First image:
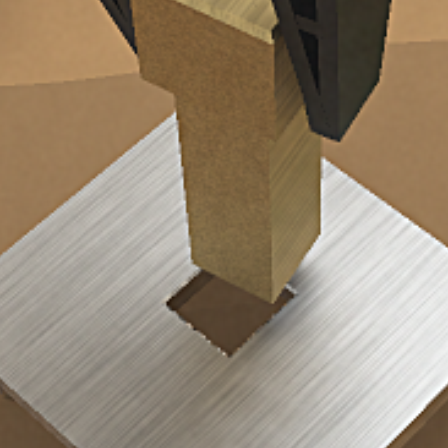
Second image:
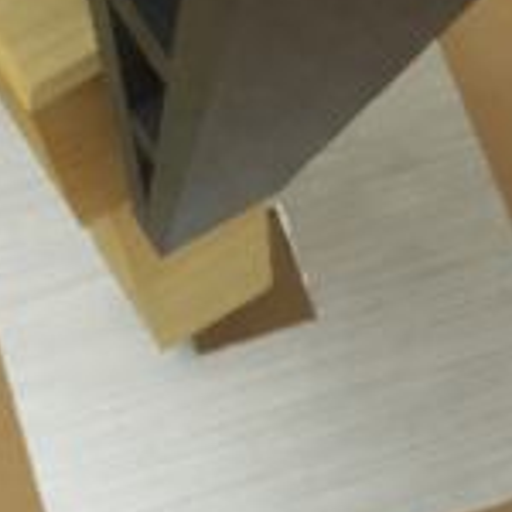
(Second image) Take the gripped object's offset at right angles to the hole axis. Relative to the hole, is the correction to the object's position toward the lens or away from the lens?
Away from the lens

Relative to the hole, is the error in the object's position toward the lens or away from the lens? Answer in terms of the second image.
Toward the lens

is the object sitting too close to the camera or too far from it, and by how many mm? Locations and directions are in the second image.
too close to the camera, 1.1 mm

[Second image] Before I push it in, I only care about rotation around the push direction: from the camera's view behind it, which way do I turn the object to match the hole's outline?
Clockwise

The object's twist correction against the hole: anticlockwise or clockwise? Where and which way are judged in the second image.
The twist correction is clockwise.

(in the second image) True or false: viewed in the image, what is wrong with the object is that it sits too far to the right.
False

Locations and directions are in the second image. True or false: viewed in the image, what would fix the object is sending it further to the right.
True

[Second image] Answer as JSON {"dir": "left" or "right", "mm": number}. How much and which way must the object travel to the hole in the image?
{"dir": "right", "mm": 6.5}
